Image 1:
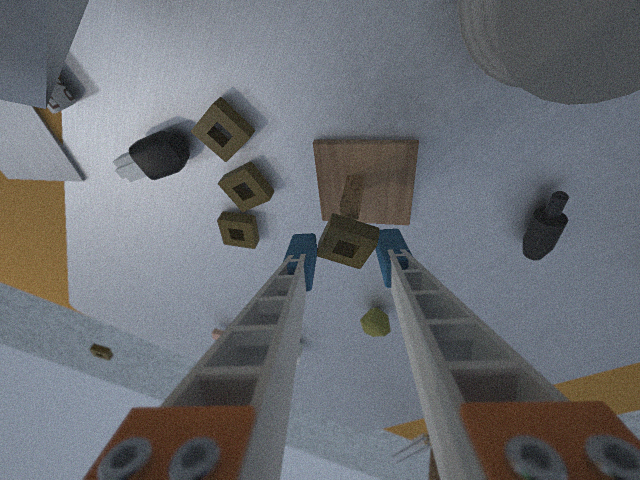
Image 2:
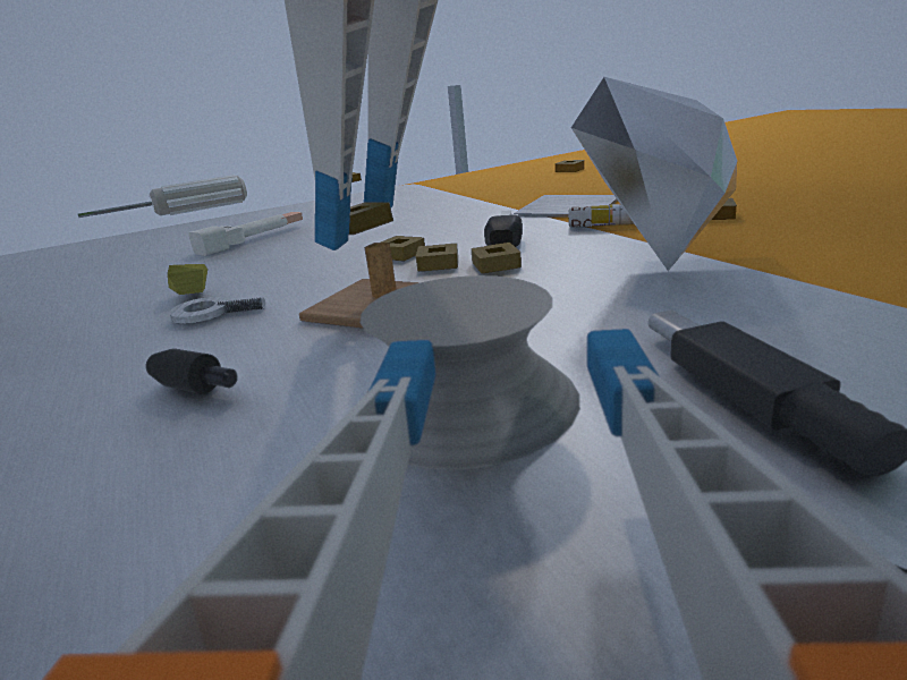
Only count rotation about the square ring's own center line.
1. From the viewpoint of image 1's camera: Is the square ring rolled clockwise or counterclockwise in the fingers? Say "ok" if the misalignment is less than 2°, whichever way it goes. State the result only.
Clockwise
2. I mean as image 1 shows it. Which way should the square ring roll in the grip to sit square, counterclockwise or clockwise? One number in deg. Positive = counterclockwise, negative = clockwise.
22
